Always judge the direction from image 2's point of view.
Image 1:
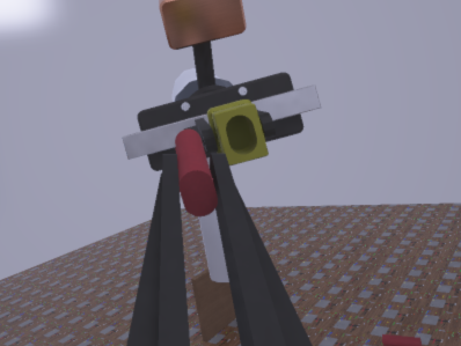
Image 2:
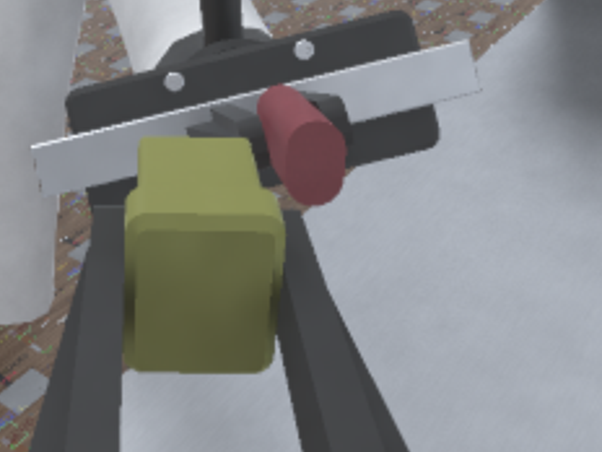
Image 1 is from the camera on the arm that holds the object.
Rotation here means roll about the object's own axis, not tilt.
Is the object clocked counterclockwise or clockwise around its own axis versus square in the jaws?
Clockwise
